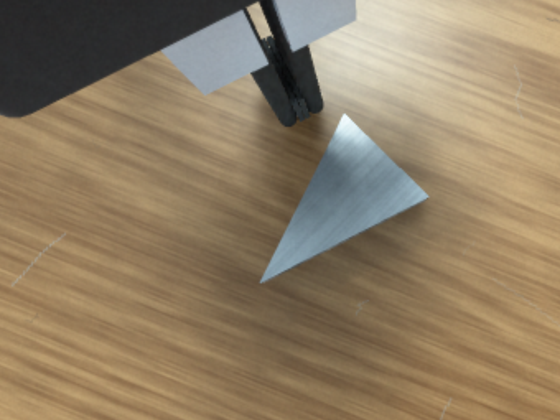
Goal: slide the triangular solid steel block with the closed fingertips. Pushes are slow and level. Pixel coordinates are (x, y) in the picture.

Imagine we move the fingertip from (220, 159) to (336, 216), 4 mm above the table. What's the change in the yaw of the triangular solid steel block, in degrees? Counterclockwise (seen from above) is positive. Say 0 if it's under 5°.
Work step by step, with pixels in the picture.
In the picture, it goes mostly right.
The center of mass is at (345, 199).
The push's line passes below the center of mass.
Pushing right, below the center of mass, turns it counterclockwise.
Answer: 42
